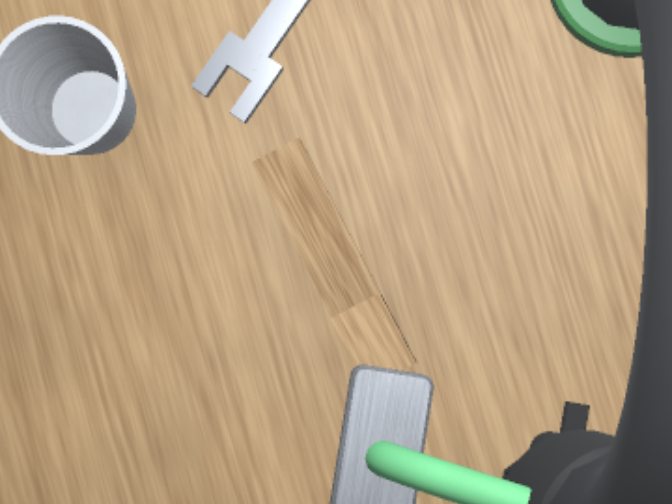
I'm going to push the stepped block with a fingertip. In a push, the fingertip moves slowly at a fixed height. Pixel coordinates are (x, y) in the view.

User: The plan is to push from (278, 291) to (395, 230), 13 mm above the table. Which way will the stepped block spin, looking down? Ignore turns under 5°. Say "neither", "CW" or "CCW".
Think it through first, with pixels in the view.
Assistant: In the view, it goes mostly right.
The center of mass is at (349, 291).
The push's line passes above the center of mass.
Pushing right, above the center of mass, turns it clockwise.
Answer: CW
